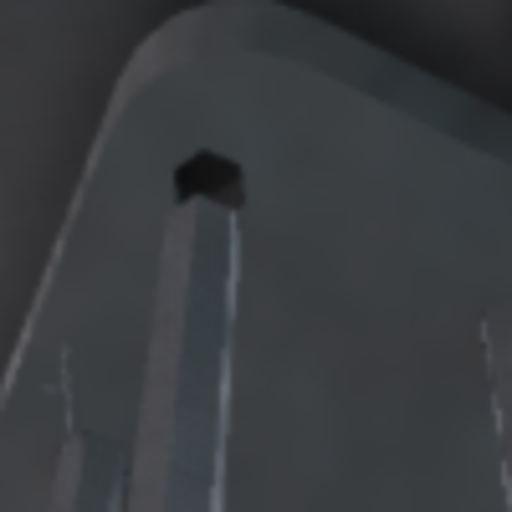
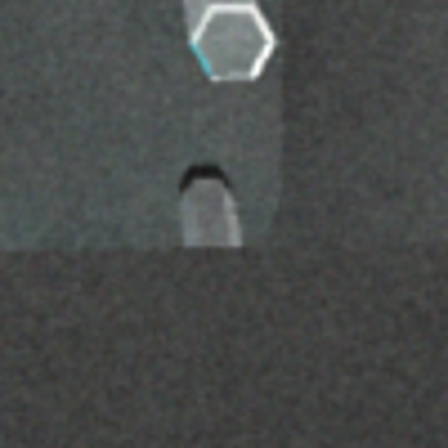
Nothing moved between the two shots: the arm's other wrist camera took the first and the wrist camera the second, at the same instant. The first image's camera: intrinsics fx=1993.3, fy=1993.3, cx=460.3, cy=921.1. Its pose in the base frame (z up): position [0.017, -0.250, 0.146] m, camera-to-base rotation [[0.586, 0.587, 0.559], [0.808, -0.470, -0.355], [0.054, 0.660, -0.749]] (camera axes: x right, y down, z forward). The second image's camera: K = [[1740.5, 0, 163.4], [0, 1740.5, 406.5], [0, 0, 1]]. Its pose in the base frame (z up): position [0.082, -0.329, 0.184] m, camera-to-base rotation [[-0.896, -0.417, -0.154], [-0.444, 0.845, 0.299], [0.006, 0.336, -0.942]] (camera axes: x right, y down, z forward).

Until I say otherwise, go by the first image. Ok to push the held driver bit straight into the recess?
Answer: Yes. It's lined up and straight, so push it straight in.
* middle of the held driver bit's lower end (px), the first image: x=203, y=230
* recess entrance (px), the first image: x=209, y=187
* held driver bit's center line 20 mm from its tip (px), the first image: x=191, y=351
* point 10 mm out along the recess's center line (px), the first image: x=204, y=239
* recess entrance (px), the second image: x=204, y=186
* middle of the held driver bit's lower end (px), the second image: x=207, y=201
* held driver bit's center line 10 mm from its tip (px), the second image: x=209, y=223
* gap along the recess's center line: 0.82 cm
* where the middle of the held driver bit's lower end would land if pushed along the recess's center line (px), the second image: x=205, y=185
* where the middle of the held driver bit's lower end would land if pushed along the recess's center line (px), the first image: x=208, y=188
